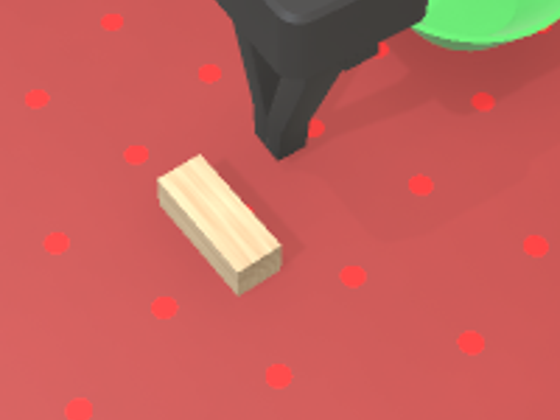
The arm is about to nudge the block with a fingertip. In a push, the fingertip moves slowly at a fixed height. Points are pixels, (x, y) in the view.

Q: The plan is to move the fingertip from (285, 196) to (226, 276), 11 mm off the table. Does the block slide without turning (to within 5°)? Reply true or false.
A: false
